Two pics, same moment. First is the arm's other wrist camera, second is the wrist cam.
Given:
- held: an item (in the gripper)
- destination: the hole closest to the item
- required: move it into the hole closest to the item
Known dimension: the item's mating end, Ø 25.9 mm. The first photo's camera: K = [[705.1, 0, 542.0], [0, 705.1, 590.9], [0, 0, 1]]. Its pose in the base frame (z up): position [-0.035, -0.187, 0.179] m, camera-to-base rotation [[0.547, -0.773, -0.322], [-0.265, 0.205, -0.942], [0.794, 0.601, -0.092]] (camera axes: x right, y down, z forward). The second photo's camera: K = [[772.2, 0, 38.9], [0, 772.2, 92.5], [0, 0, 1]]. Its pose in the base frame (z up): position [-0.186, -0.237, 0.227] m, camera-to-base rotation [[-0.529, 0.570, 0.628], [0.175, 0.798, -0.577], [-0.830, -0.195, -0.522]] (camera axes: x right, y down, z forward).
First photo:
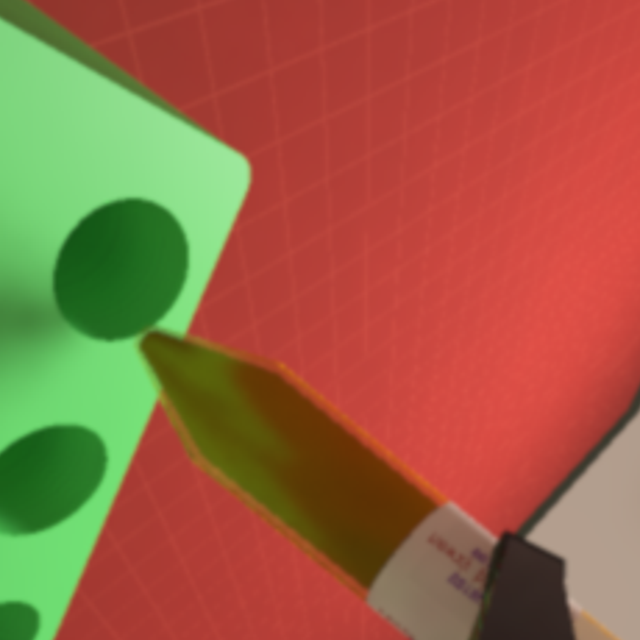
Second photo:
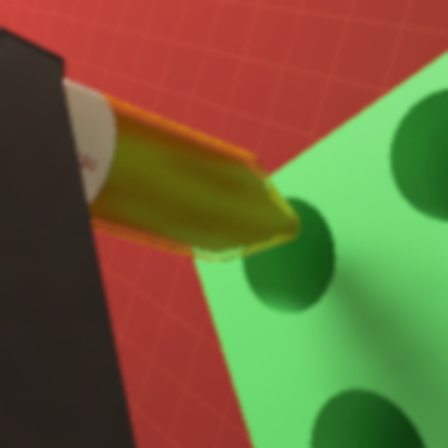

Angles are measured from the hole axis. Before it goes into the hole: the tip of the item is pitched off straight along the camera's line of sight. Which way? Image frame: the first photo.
Toward the lens
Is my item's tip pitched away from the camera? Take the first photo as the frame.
No.
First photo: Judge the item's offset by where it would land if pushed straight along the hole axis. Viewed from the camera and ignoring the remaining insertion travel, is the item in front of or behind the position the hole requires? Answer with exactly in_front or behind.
behind
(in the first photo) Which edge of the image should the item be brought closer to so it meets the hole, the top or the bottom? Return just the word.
top
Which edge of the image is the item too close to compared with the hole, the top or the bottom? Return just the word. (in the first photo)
bottom
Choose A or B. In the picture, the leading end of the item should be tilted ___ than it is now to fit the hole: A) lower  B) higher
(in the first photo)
A
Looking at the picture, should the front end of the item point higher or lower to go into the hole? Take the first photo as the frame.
lower
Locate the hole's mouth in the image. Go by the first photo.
(126, 273)
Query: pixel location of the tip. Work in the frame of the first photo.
(147, 339)
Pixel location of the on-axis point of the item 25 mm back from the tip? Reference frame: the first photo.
(246, 420)
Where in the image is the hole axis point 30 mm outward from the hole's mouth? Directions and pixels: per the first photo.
(245, 363)
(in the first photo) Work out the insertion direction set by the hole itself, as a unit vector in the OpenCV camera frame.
[-0.79, -0.60, 0.09]
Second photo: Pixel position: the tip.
(288, 226)
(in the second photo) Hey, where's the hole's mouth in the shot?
(285, 254)
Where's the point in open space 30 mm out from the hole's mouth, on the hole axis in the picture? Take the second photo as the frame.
(199, 243)
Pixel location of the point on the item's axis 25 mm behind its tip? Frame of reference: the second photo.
(217, 202)
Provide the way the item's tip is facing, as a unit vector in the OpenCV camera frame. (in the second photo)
[0.80, 0.30, 0.51]
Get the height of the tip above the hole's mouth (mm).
7.6 mm
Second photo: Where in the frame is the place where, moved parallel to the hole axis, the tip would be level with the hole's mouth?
(309, 230)
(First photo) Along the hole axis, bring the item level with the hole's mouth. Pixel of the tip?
(119, 317)
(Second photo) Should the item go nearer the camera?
No
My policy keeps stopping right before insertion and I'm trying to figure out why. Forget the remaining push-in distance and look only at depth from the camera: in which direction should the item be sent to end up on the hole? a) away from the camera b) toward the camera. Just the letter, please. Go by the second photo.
a
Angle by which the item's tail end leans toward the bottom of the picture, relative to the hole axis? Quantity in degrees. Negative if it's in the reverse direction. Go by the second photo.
-6
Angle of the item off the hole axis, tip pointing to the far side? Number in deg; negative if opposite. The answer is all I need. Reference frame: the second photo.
+1
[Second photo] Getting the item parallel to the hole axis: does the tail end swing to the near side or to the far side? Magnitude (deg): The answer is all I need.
far side, 1 degree
